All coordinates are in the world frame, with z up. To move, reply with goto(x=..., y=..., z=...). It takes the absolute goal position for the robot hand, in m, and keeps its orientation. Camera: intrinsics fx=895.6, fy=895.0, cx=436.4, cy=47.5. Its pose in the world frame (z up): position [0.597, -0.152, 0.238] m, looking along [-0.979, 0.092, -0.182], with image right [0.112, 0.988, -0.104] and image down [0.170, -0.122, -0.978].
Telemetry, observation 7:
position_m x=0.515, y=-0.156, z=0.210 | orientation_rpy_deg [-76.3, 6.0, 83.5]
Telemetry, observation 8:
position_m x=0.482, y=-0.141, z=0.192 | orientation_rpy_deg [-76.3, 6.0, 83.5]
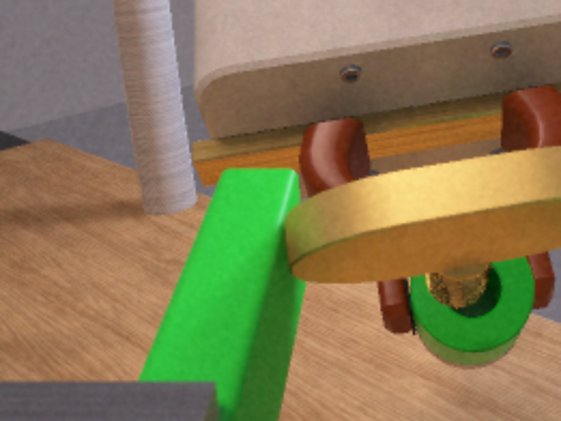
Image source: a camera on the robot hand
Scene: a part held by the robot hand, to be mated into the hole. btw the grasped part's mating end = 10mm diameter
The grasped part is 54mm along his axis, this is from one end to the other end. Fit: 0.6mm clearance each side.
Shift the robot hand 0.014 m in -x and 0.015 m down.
goto(x=0.468, y=-0.141, z=0.177)
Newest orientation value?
[-76.3, 6.0, 83.5]
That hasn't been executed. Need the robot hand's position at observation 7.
x=0.515, y=-0.156, z=0.210
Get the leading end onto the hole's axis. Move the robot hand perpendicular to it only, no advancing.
goto(x=0.480, y=-0.137, z=0.194)
